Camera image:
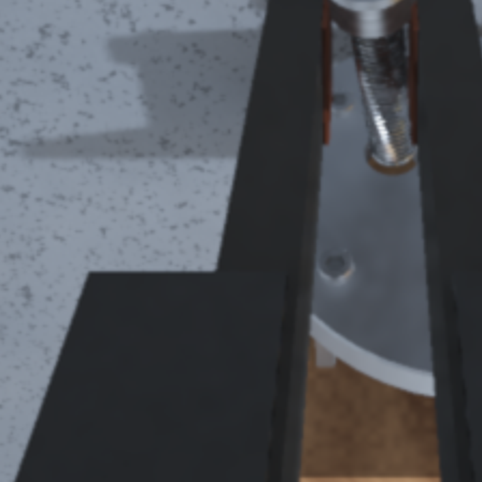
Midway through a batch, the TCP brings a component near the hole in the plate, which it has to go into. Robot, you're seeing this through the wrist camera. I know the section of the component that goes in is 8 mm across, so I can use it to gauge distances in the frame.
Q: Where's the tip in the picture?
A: (393, 146)

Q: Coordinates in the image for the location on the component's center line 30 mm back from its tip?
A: (376, 30)

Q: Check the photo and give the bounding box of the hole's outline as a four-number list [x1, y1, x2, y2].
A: [364, 130, 420, 175]

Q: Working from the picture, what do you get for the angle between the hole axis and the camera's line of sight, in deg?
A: 38.6 degrees

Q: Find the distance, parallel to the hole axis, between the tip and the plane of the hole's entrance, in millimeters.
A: 6.1 mm

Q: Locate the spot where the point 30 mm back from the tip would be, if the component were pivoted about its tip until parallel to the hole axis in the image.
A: (396, 13)

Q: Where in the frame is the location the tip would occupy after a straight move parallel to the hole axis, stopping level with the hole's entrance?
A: (393, 170)

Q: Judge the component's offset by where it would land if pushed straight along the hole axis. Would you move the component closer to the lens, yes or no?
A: No

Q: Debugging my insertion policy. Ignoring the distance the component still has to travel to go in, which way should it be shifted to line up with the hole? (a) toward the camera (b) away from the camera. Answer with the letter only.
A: b

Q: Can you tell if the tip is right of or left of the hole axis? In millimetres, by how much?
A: Right, 0.2 mm

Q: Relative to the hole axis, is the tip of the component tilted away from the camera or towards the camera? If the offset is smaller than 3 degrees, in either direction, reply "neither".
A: Away

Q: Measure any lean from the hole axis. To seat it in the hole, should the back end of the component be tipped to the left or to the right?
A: right

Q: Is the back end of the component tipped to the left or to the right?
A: left
